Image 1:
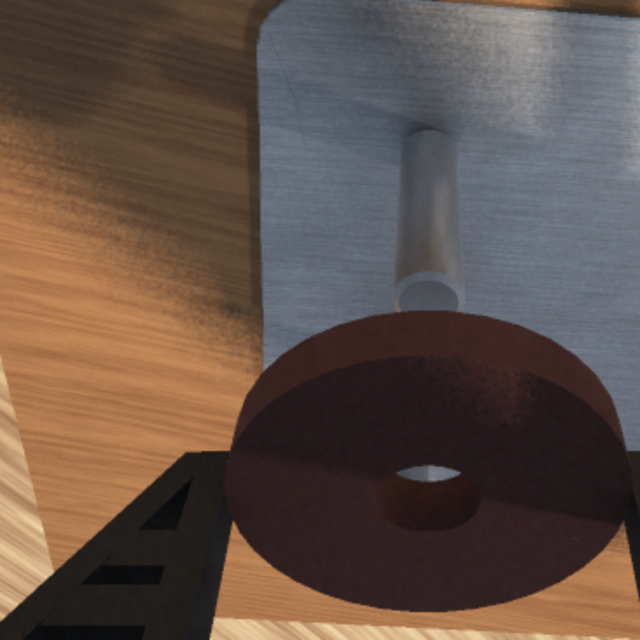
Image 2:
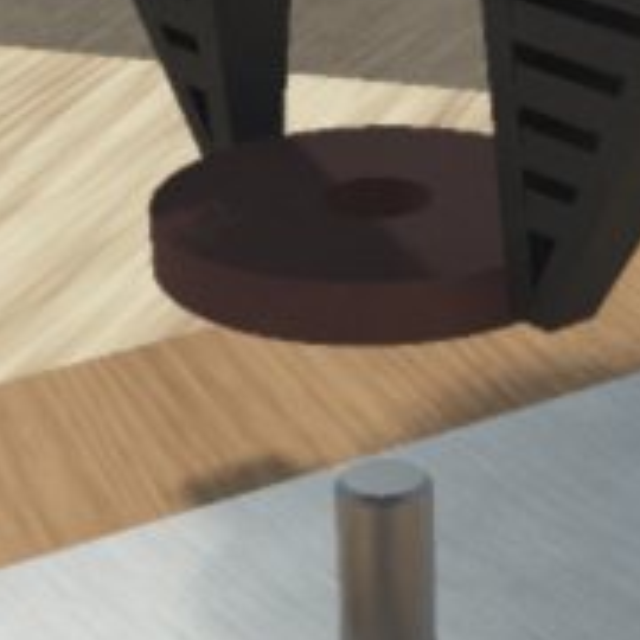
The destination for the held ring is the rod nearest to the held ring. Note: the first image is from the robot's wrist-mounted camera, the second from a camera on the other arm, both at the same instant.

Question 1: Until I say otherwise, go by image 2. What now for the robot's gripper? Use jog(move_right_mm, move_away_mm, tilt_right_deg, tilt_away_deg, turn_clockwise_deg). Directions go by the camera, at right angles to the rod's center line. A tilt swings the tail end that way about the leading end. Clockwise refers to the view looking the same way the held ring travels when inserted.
jog(0.0, 0.0, 0, 0, 0)
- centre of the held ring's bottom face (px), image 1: (428, 449)
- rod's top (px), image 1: (428, 303)
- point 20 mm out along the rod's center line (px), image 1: (428, 436)
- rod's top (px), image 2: (383, 476)
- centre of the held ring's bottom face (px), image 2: (377, 258)
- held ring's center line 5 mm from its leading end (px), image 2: (375, 205)
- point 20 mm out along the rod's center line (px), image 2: (377, 275)
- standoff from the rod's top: 21.7 mm
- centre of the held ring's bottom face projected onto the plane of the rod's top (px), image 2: (383, 476)
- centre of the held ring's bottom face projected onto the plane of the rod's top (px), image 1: (428, 303)
